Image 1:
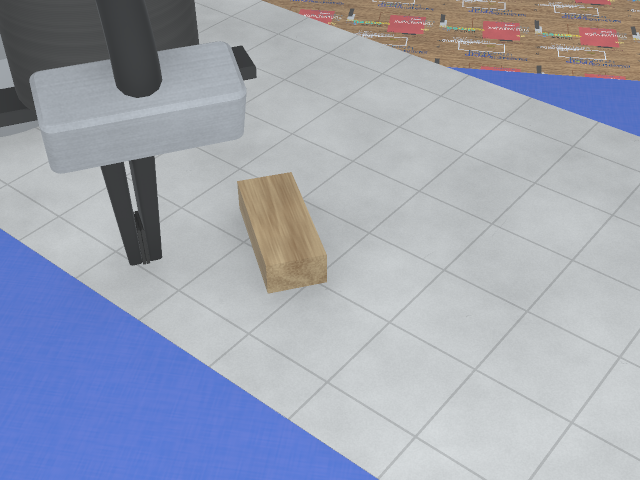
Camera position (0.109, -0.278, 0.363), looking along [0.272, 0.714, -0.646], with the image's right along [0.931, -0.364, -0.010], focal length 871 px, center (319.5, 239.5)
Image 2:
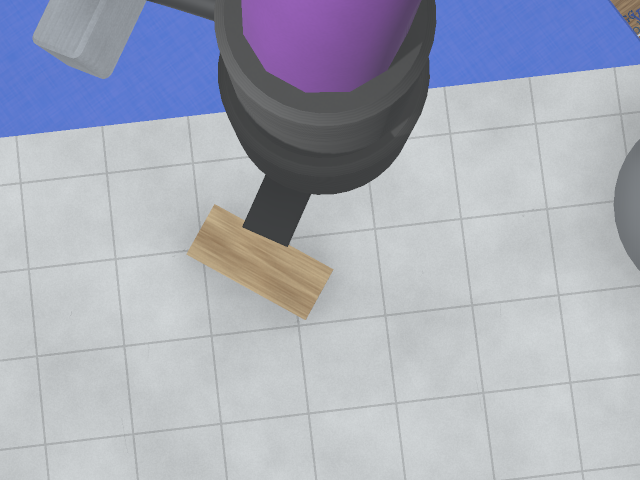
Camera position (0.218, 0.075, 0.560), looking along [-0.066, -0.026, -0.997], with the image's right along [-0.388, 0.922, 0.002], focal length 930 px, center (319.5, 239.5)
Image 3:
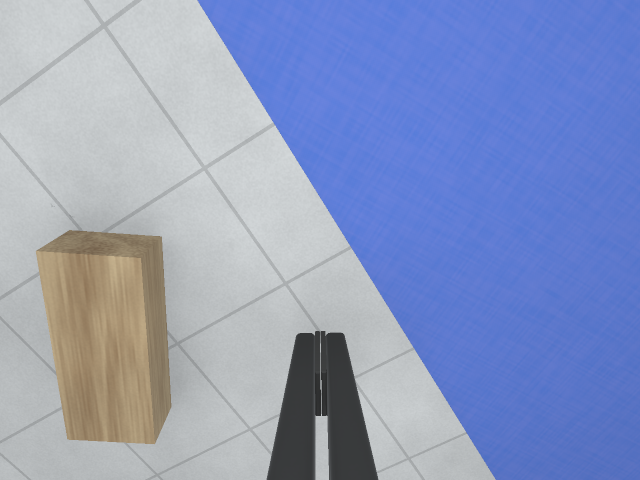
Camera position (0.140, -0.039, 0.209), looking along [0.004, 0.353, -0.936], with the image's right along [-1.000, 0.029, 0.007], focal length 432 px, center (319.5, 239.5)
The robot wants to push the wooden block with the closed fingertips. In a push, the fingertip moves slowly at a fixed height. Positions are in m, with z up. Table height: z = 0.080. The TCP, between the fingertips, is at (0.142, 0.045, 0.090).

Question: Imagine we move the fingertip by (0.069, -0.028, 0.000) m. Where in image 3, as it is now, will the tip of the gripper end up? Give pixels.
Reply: (90, 278)

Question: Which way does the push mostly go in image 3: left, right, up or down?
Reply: left

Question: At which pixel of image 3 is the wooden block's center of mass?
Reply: (113, 340)

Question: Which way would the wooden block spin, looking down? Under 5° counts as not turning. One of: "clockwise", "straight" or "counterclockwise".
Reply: counterclockwise

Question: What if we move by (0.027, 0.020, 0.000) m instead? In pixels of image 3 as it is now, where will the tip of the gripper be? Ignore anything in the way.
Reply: (242, 401)
